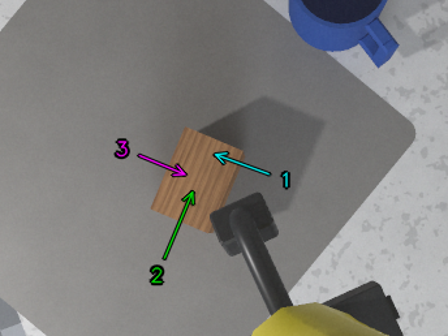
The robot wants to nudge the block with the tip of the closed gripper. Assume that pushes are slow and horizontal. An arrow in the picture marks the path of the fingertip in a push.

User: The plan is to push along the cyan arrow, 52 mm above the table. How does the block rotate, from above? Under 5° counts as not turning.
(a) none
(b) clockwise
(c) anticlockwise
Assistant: c
